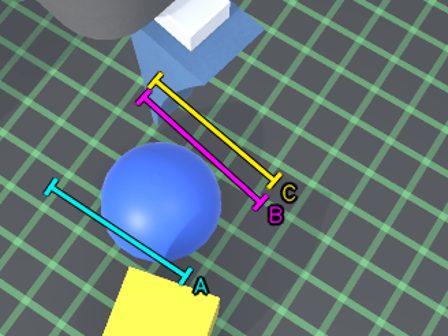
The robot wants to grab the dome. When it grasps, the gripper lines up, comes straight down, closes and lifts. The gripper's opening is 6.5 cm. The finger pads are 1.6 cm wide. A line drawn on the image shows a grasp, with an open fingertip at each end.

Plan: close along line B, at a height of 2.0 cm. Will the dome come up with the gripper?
No.
